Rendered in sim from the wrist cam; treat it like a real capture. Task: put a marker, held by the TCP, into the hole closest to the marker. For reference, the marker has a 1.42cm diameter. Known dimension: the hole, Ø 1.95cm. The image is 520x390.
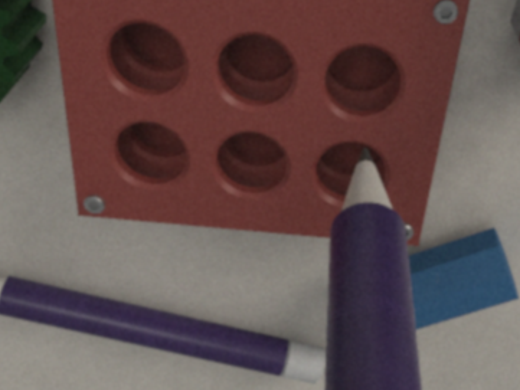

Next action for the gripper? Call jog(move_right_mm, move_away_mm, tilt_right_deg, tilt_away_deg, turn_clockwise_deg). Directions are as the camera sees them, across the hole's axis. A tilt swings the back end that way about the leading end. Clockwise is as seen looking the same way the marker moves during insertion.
jog(0.0, -0.4, 0, 0, 0)
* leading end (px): (364, 151)
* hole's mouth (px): (362, 84)
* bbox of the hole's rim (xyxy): [324, 48, 401, 118]
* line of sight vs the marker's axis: 30.2°
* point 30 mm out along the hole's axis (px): (364, 142)
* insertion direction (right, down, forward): [0.01, -0.59, 0.81]
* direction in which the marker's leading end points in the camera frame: [0.01, -0.59, 0.81]
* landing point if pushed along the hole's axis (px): (362, 85)
